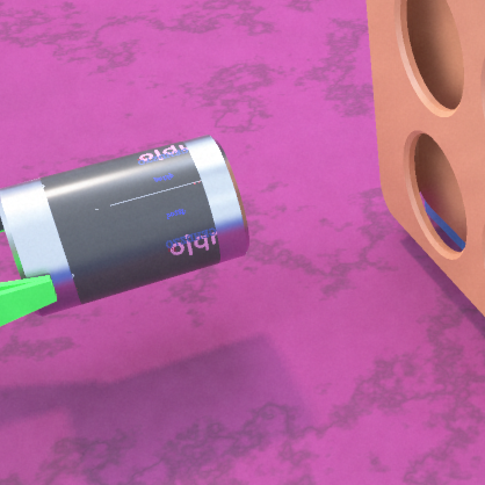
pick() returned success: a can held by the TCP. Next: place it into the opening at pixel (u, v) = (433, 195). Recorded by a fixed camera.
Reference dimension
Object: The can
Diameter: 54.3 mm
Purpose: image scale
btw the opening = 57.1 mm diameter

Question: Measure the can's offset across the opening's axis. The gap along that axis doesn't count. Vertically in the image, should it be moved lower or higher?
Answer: Lower

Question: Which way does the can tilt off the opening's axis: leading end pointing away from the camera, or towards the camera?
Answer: Towards

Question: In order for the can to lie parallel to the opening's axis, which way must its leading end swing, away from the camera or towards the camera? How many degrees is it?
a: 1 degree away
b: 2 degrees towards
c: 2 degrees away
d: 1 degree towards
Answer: c

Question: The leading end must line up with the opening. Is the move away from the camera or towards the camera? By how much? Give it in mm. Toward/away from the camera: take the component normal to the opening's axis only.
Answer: 11.6 mm towards

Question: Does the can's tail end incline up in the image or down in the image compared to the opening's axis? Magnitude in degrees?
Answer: 1 degree up

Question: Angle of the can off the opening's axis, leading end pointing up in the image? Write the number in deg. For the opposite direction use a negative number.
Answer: -1
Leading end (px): (229, 194)
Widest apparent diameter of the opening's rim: 126 px
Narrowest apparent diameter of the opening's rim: 47 px
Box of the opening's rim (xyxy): [405, 134, 464, 255]
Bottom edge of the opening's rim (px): (452, 255)
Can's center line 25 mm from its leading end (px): (173, 210)
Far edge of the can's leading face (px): (221, 198)
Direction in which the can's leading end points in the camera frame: [0.90, -0.30, 0.31]
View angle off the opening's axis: 68 degrees
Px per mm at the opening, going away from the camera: 0.8
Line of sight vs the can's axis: 81 degrees
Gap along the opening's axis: 86.1 mm
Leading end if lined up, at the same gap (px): (255, 253)
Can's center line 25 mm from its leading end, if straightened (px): (173, 211)
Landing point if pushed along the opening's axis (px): (406, 141)
